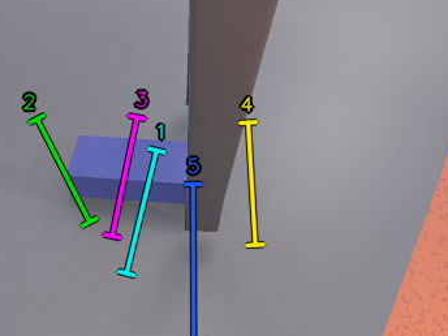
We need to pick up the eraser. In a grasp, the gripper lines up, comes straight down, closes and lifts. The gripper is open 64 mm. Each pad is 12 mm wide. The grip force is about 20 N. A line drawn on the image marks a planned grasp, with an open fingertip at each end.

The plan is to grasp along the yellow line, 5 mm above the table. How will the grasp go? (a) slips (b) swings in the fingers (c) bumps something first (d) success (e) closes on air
e
